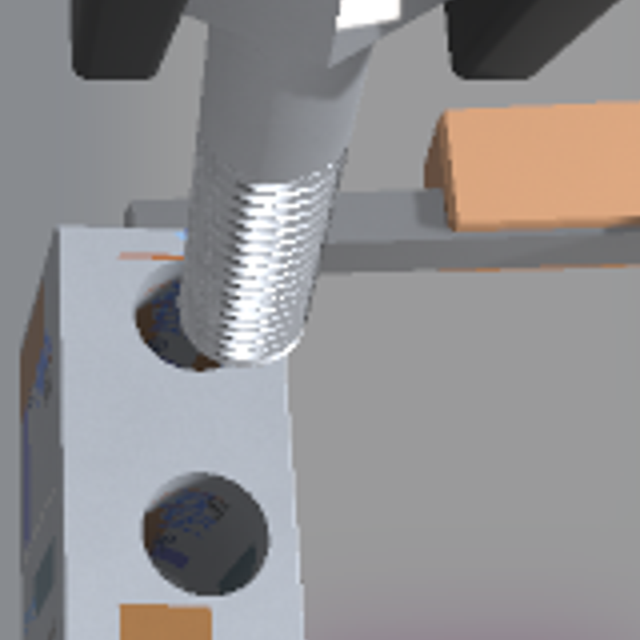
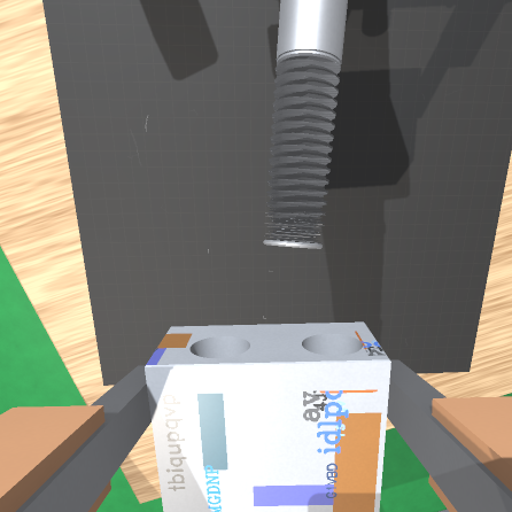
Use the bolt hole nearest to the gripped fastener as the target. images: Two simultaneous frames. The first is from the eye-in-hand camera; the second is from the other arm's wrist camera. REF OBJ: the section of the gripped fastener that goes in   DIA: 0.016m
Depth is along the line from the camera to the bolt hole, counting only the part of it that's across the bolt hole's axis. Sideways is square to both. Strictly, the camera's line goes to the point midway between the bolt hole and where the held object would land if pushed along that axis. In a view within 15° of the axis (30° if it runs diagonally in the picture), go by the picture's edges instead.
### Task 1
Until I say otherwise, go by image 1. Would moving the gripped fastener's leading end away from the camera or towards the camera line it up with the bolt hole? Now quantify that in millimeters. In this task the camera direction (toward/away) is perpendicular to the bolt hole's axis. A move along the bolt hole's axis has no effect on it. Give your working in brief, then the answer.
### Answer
Image 1: tip at (241, 313), bolt hole at (194, 314)
Image 2: tip at (292, 246), bolt hole at (331, 343)
Let g be the gap along the axis, d the offset away from image 1's camera, and s the offset to the right in image 1
s ≈ 5.3 mm
In image 1 it looks 2.7 mm out along the axis: 0.42 g + 0.91 d - 0.02 s = 2.7
In image 2 it looks 25.0 mm out along the axis: 0.93 g - 0.12 d - 0.34 s = 25.0
Solving: g = 27.6 mm, d = -9.6 mm
So: 9.6 mm away

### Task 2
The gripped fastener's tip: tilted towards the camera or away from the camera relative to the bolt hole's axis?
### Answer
towards

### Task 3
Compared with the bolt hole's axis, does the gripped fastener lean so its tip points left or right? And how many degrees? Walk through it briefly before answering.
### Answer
Tip at (241, 313)
50 mm back along its center line: (282, 79)
If it were straight, that would be at (351, 122)
The difference has a component of 81.2 px left
At about 10.27 px/mm, that's 81.2 / 10.27 = 7.9 mm
Its tail end leans asin(7.9 / 50) = 9° that way, so its tip points right
So: 9 degrees right
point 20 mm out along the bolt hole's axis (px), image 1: (223, 256)
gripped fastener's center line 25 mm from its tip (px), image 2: (301, 144)
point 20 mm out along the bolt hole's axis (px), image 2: (333, 273)
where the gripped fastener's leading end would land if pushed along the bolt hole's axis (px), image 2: (293, 344)
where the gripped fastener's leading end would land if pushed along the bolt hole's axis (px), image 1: (198, 388)

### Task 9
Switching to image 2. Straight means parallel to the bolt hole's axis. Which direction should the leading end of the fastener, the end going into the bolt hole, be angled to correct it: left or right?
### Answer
right

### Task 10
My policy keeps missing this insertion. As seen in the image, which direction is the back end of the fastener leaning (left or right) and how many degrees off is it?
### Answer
Right, 5 degrees

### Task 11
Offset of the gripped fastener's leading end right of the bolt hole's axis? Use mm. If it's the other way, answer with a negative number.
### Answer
-10.9

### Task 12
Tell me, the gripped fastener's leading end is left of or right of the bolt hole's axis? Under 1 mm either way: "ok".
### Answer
left
